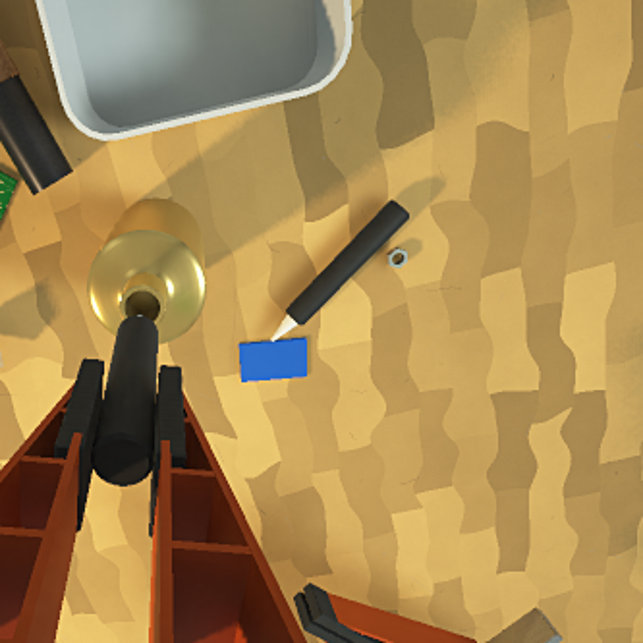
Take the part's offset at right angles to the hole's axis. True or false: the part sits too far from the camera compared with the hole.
False
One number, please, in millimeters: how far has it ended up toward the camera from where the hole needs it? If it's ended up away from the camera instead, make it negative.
+5 mm
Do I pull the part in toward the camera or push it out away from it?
Push it out away from the camera, 5 mm.
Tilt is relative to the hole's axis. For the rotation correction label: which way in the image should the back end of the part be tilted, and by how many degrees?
Left, 2°
